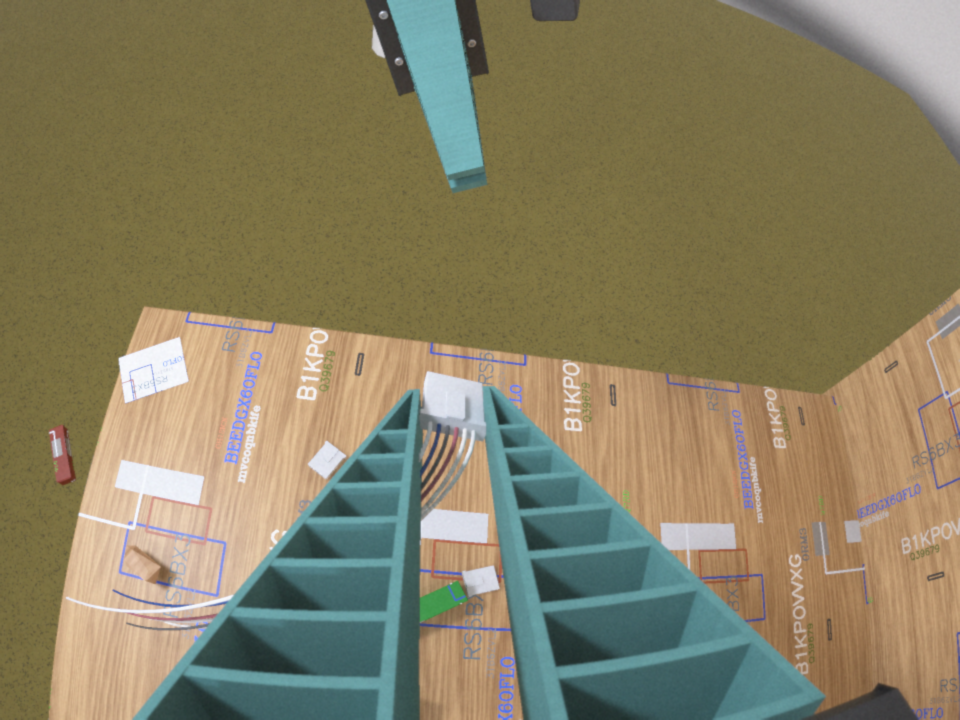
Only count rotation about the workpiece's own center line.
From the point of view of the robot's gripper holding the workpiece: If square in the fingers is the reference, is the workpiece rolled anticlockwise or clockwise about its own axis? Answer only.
Clockwise
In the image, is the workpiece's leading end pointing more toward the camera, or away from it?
Away
